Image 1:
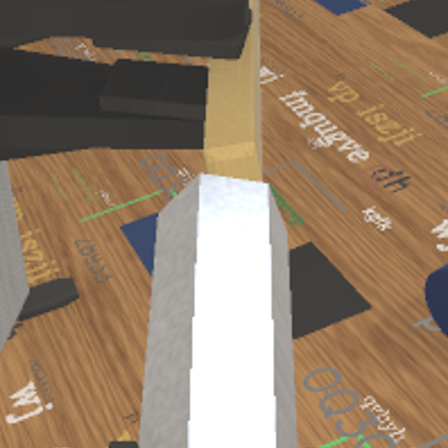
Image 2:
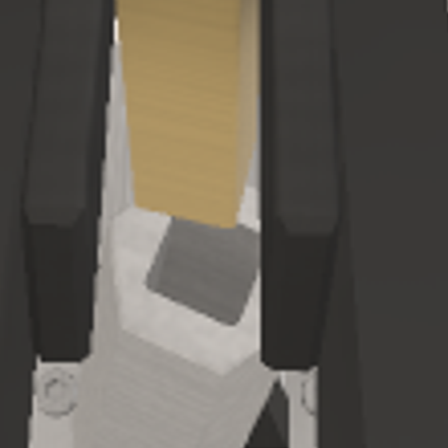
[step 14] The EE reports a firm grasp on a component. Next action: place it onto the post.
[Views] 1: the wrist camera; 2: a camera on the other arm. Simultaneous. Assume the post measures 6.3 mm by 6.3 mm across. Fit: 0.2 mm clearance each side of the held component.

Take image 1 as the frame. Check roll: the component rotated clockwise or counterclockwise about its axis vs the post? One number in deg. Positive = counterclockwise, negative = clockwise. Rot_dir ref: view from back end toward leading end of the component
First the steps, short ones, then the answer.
Across its leading end, its midline runs from (170, 234) to (277, 206)
Matched to the post, that would run from (168, 228) to (279, 212)
So it's rolled about 8° counterclockwise
So: 8

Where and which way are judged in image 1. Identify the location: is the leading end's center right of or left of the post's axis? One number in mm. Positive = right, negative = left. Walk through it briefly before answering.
Leading end at (223, 220), post at (233, 173)
Gap along the axis ≈ 11.0 mm
Pushed straight on, it lands at (225, 168)
Its miss has a component of 8.4 px left
Scale that way ≈ 8.32 px/mm
Offset = 8.4 / 8.32 = 1.0 mm
So: -1.0

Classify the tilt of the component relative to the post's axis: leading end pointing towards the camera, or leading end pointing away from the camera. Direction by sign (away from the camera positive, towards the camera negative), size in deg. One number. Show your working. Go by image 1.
Leading end at (223, 220)
20 mm back along its center line: (220, 359)
If it were straight, that would be at (219, 341)
The difference has a component of 18.4 px away from the camera
At about 7.62 px/mm, that's 18.4 / 7.62 = 2.4 mm
Its back end leans asin(2.4 / 20) = 7° that way, so its leading end points towards the camera
So: -7

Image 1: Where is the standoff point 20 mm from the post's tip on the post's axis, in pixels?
(231, 276)

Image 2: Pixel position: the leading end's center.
(208, 261)

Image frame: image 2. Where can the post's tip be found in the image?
(196, 178)

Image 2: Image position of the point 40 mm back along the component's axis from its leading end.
(153, 432)

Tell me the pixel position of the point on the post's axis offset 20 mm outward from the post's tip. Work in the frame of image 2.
(198, 296)

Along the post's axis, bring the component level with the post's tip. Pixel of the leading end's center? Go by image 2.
(207, 193)

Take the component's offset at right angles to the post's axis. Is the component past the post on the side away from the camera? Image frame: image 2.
No

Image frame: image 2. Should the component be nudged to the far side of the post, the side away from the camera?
Yes
